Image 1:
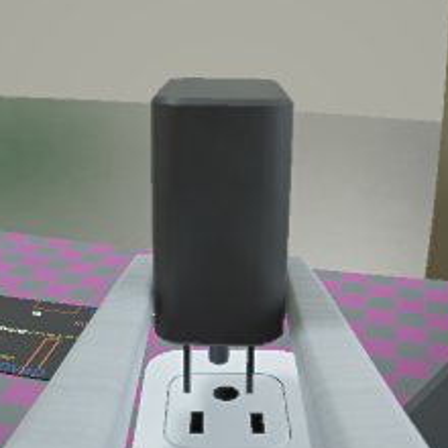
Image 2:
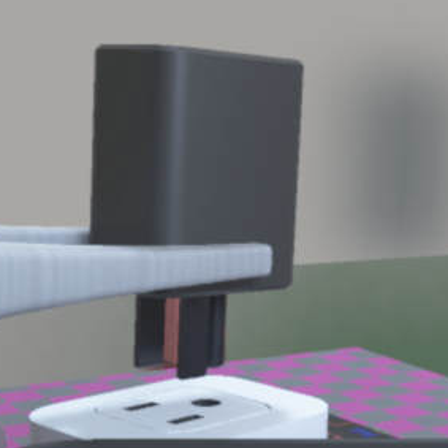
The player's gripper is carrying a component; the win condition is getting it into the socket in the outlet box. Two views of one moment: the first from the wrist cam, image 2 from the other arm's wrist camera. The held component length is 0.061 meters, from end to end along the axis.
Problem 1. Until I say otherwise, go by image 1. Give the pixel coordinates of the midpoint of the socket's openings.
(226, 408)
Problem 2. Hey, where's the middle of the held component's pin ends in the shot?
(218, 374)
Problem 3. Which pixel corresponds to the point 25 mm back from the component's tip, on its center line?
(219, 267)
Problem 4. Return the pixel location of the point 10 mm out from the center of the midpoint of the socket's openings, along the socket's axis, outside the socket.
(227, 370)
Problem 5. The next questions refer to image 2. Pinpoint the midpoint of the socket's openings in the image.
(183, 408)
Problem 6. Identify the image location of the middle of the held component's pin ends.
(189, 369)
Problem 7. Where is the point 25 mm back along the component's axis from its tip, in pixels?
(194, 243)
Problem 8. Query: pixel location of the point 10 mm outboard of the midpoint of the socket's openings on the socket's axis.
(184, 358)
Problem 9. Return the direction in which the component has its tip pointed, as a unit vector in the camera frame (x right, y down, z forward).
[-0.06, 0.99, 0.15]
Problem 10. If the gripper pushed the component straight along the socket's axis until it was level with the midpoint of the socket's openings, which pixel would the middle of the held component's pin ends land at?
(189, 403)
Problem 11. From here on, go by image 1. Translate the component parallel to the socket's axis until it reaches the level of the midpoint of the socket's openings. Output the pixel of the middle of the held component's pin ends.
(218, 400)
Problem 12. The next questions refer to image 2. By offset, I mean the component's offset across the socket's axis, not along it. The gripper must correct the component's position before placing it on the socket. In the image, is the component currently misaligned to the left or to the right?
To the right
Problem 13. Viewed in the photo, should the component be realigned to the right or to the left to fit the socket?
Left
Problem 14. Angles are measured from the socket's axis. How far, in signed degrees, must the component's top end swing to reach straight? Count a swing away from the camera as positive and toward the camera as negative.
-2°
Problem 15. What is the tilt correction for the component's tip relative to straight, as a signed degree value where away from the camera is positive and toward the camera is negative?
+2°
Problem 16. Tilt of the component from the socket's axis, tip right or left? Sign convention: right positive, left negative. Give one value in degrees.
-2
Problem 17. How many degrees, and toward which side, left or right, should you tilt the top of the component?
2 degrees, left
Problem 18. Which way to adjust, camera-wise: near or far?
Near.
